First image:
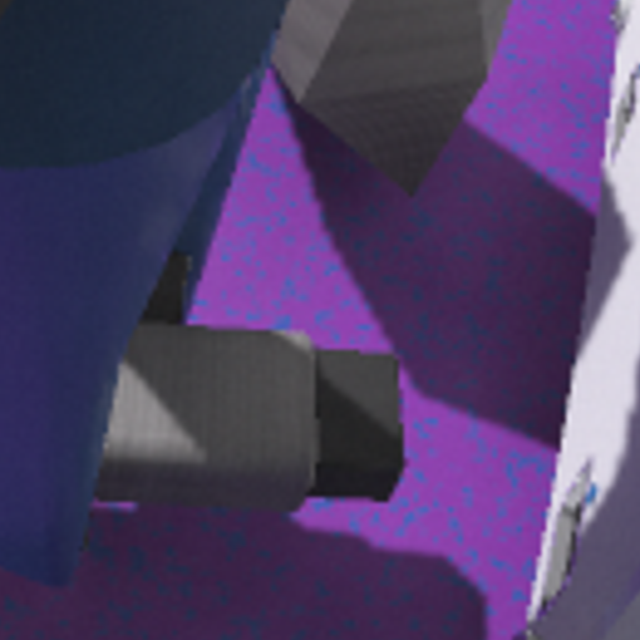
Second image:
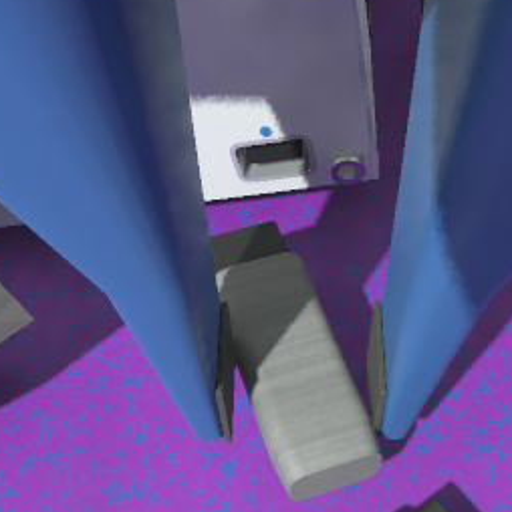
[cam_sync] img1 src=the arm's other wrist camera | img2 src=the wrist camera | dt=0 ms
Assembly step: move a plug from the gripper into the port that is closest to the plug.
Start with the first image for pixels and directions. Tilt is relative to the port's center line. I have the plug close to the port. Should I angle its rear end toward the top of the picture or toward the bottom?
Top
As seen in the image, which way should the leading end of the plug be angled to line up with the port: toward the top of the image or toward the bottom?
bottom
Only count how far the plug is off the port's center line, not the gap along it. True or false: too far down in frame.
False
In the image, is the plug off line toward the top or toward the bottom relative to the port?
Toward the top
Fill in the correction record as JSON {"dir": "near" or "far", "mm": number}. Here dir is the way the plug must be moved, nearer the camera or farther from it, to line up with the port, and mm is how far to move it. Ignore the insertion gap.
{"dir": "near", "mm": 3.8}
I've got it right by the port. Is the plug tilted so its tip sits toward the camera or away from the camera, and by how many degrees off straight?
Tip away from the camera, 10°
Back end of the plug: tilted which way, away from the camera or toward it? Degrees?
Toward the camera, 10°
